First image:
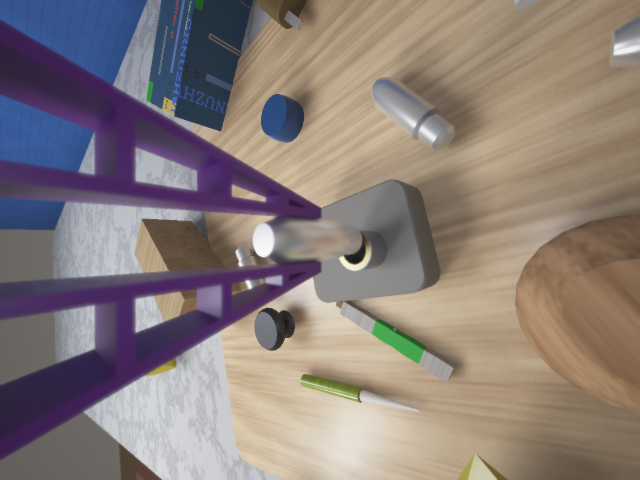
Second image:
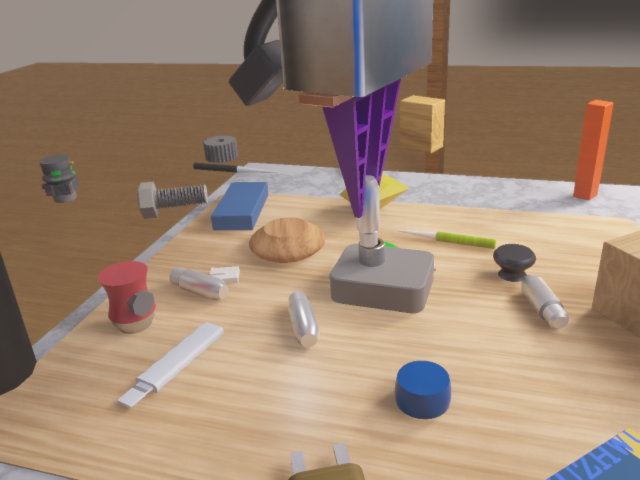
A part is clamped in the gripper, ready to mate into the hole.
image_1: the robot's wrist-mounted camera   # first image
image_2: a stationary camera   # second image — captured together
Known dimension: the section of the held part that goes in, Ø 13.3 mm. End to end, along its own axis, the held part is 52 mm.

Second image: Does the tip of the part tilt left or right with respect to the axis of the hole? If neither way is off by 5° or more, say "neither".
neither

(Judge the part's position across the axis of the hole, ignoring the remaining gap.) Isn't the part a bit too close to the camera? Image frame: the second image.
Yes

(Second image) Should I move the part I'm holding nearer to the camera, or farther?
I should move it farther.
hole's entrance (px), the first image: (353, 250)
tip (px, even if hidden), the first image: (352, 239)
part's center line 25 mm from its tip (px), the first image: (317, 239)
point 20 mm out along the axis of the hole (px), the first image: (327, 251)
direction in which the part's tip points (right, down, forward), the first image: [0.65, 0.00, 0.76]
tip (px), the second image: (368, 244)
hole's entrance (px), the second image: (371, 242)
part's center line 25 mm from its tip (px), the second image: (367, 213)
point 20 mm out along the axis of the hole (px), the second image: (371, 218)
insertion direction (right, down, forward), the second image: [0.05, 0.89, 0.46]
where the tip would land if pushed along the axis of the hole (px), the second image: (368, 245)
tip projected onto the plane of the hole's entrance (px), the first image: (353, 239)
